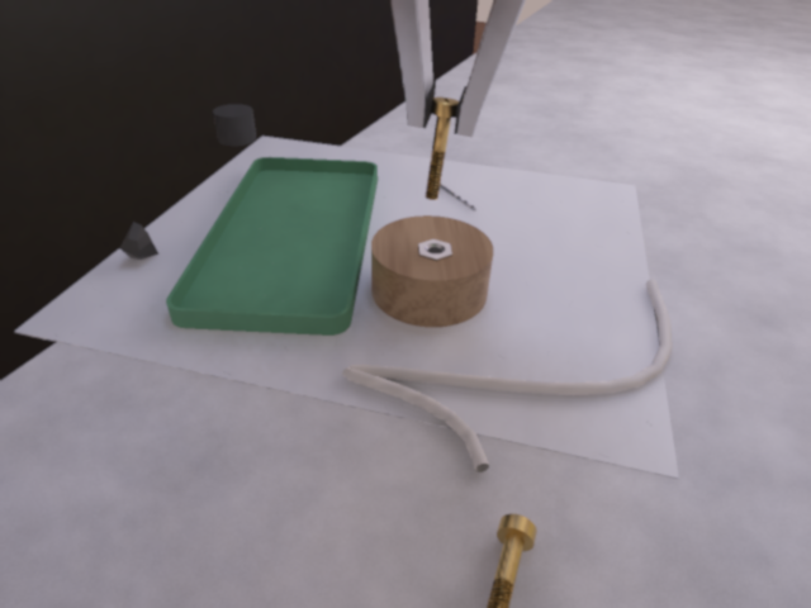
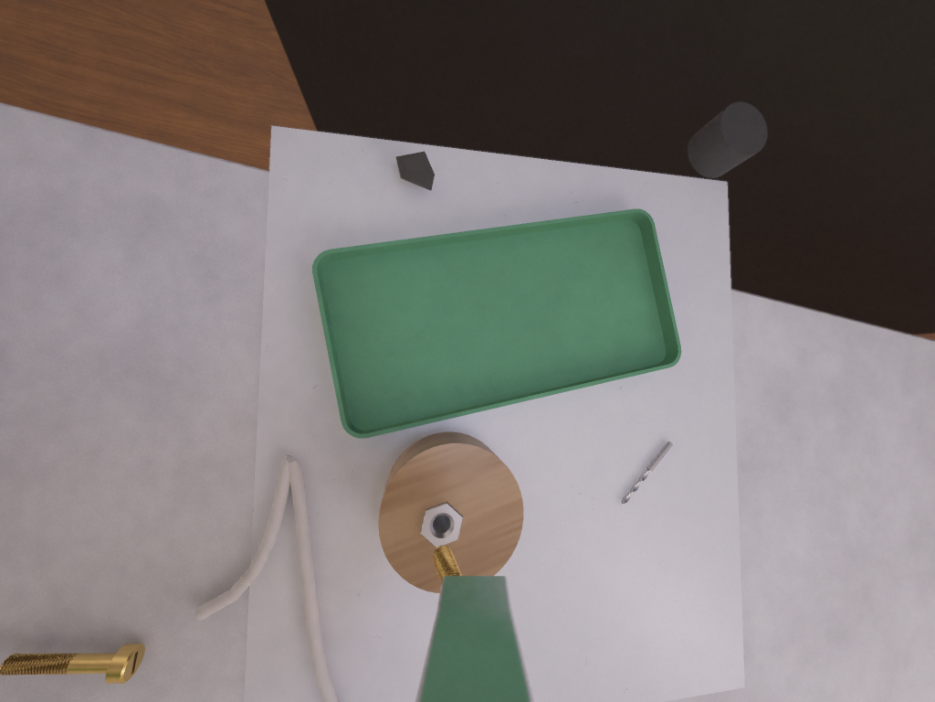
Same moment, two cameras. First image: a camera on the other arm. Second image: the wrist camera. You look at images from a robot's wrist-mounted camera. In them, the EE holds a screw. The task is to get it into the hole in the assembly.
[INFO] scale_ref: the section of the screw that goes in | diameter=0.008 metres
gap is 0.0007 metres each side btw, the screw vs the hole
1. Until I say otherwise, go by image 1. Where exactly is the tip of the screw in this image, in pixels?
[431, 197]
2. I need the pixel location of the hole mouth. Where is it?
[435, 248]
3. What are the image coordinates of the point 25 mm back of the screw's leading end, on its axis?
[438, 154]
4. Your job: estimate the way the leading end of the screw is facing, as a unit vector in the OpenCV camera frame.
[-0.12, 0.85, 0.52]
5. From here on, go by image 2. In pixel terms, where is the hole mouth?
[442, 525]
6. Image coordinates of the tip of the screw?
[442, 554]
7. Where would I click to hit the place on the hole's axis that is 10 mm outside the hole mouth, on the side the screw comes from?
[443, 534]
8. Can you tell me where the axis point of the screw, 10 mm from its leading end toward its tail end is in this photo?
[447, 568]
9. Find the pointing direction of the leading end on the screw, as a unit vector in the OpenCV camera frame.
[-0.30, -0.01, 0.95]
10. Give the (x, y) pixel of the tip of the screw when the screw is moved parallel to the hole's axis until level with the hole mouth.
[436, 518]
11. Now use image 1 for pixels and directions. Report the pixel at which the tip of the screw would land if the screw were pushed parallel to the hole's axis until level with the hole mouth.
[428, 250]
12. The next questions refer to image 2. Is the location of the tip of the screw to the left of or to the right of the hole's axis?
Left
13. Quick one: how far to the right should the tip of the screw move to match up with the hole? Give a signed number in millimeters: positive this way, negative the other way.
2.2
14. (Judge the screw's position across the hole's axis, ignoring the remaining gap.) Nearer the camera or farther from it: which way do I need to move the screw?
Farther from it.
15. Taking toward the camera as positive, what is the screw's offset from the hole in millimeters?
4.2 mm
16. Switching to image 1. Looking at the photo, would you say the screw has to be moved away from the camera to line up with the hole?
Yes
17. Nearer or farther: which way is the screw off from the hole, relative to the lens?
Nearer
